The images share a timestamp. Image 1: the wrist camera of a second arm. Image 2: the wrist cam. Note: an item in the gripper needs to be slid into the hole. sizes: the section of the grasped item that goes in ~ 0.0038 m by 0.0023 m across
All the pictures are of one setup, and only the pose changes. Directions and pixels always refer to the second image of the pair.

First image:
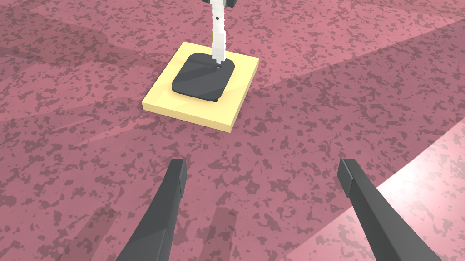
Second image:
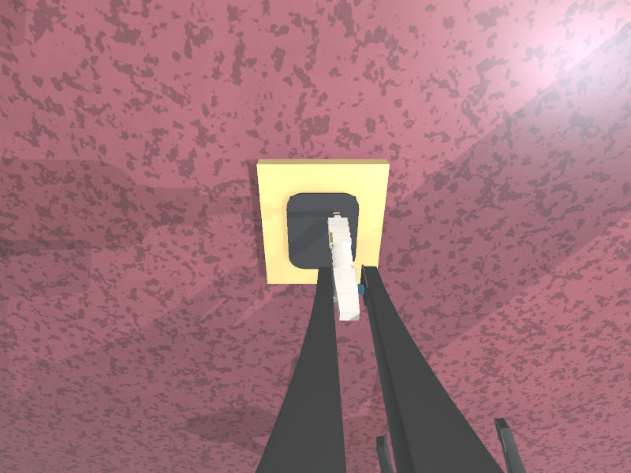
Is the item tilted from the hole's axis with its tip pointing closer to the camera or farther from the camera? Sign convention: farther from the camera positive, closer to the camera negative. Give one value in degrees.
0
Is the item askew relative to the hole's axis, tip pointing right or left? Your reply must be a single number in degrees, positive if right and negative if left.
0
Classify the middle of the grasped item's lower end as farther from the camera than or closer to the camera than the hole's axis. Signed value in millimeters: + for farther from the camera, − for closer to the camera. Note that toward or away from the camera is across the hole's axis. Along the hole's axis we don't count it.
0
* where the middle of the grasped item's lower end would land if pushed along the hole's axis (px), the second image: (336, 213)

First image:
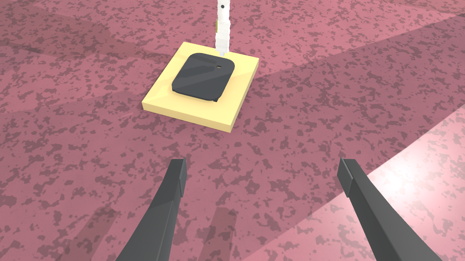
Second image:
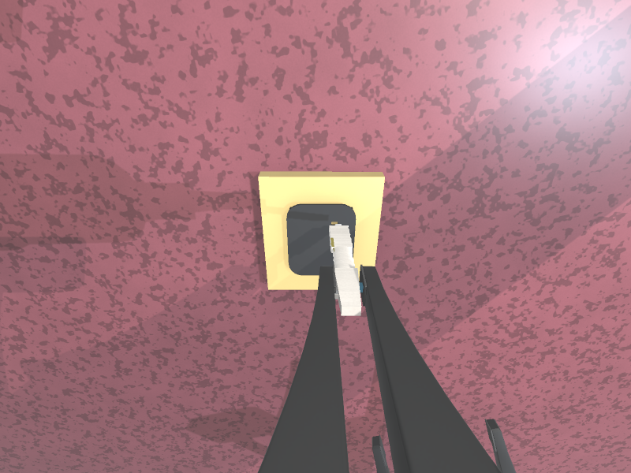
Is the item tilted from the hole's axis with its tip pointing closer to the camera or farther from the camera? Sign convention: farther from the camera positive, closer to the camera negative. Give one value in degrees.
6
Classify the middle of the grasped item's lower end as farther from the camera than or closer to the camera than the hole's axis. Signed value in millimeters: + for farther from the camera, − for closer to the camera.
-3
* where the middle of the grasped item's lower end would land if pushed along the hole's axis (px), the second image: (337, 218)

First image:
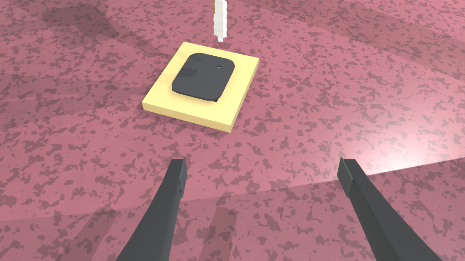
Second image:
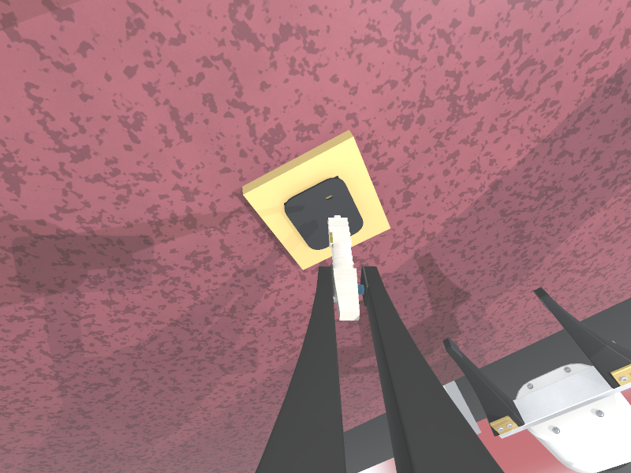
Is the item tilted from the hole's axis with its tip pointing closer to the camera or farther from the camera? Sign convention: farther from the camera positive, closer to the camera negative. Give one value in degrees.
16
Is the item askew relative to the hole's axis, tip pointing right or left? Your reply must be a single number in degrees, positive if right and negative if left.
7
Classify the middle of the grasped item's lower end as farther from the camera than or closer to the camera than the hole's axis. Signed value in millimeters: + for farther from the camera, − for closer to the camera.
-4
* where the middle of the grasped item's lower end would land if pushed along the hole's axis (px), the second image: (327, 193)

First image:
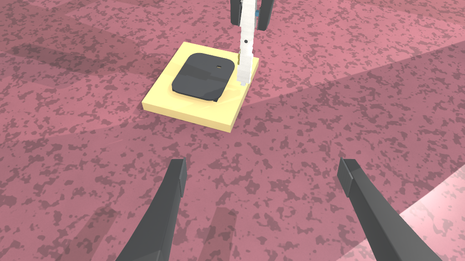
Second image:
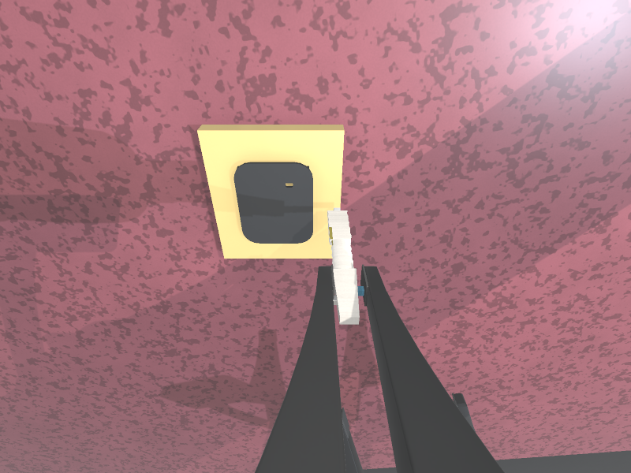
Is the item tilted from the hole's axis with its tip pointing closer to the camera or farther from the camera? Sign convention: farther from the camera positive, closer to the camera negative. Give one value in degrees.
1
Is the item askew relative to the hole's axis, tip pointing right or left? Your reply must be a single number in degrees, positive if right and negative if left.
0
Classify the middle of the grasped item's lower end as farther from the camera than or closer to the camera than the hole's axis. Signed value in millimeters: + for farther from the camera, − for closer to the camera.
15
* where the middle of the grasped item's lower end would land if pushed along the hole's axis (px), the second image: (336, 209)

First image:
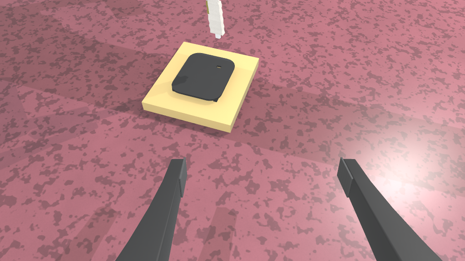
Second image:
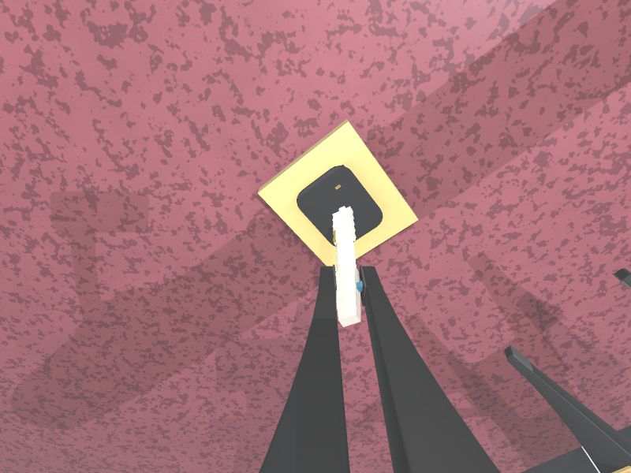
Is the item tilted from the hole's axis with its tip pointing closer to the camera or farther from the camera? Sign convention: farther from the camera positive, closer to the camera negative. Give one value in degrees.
-5
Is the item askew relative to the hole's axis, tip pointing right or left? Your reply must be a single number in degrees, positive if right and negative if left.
3
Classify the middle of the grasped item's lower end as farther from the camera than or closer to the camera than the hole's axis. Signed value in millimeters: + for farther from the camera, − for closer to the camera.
1
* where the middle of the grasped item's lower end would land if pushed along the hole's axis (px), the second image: (339, 188)

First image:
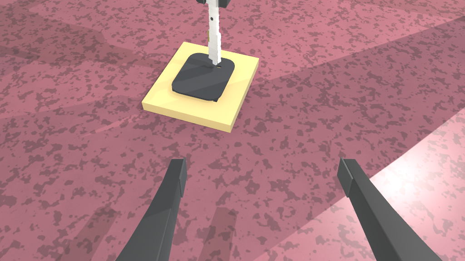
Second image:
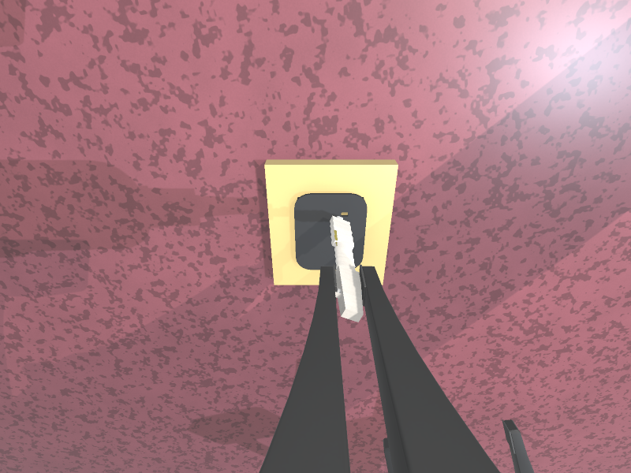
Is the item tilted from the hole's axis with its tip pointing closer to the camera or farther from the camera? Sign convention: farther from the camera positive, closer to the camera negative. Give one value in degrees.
1
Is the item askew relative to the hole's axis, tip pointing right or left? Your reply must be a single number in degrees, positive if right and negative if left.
0
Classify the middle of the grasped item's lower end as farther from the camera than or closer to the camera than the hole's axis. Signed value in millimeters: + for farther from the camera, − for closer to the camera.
0
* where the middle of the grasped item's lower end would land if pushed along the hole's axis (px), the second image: (339, 216)
